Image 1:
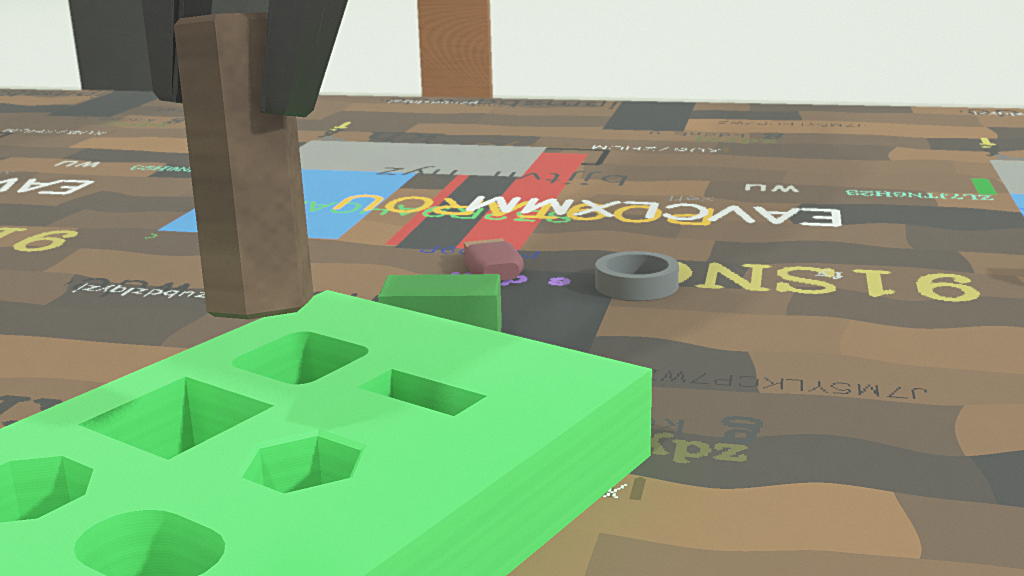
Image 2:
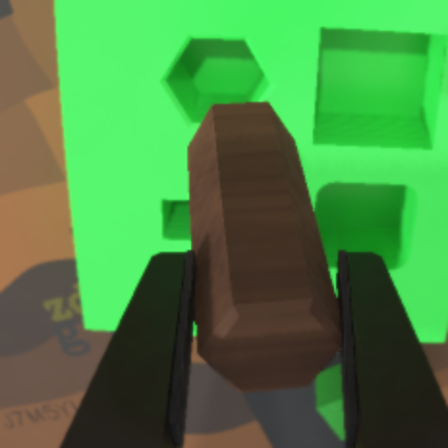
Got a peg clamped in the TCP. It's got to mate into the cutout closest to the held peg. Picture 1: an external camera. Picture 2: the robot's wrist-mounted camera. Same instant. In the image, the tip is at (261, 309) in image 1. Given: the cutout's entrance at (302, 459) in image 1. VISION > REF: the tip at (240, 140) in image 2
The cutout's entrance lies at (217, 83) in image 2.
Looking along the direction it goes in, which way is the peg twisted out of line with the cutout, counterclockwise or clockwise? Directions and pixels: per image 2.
It's twisted 3° counterclockwise out of line.

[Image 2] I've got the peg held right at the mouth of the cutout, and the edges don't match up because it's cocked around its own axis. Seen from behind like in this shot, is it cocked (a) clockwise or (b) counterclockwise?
b

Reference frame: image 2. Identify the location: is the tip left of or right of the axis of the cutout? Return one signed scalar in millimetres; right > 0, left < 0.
6.9

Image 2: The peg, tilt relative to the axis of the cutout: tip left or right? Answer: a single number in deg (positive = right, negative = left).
-8

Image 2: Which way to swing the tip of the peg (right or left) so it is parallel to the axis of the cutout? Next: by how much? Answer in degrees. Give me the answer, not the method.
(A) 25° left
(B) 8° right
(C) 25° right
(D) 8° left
B

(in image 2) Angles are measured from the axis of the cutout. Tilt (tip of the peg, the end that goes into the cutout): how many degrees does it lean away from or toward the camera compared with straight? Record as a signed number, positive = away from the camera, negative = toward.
-6°
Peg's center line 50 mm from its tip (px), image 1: (233, 44)
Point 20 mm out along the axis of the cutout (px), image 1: (293, 367)
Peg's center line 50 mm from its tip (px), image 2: (269, 327)
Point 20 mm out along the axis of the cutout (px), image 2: (209, 118)
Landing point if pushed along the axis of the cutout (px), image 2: (247, 84)
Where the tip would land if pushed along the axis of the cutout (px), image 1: (276, 450)

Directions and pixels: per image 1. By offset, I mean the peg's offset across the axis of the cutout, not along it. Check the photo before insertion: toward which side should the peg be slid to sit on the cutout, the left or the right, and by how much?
The right, 4.8 mm

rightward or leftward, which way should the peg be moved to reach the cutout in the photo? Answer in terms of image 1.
rightward
